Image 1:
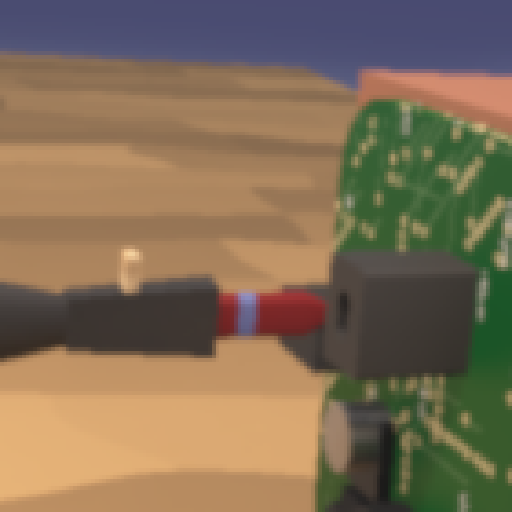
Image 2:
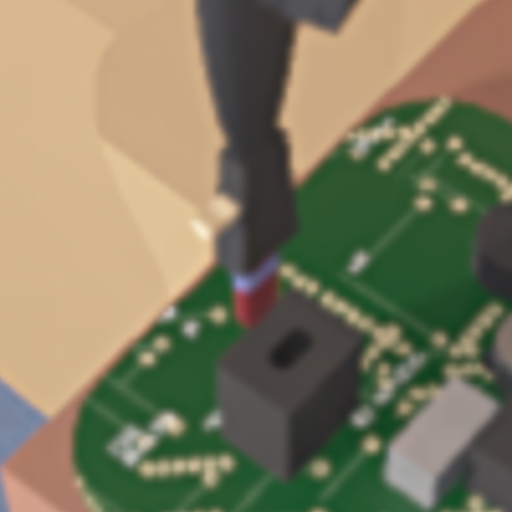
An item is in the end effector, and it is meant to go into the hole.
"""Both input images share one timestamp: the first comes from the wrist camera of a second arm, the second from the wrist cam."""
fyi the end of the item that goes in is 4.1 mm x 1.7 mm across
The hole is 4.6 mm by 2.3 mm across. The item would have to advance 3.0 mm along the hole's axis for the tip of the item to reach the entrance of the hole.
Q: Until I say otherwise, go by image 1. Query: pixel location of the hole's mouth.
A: (342, 315)
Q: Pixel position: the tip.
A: (323, 313)
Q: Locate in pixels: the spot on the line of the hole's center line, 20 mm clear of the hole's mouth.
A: (122, 322)
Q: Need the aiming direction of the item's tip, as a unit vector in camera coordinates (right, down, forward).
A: [0.93, -0.03, 0.38]
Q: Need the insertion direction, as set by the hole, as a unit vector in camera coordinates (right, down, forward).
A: [0.93, -0.03, 0.38]
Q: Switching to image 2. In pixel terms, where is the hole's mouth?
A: (291, 348)
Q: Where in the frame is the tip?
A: (257, 318)
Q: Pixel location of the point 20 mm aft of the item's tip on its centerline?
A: (254, 162)
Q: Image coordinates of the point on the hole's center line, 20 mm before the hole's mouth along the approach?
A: (293, 197)
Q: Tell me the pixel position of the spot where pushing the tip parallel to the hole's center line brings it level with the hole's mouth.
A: (257, 339)
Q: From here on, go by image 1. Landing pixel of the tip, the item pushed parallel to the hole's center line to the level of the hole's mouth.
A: (355, 312)
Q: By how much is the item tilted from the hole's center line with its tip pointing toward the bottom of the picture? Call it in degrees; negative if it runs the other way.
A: 0
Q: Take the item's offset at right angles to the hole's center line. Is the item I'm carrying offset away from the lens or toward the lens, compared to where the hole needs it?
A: It's offset toward the lens.
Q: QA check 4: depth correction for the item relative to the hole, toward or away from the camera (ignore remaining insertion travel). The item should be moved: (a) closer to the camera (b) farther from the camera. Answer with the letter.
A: b
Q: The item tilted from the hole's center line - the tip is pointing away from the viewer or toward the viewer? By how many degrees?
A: 0°
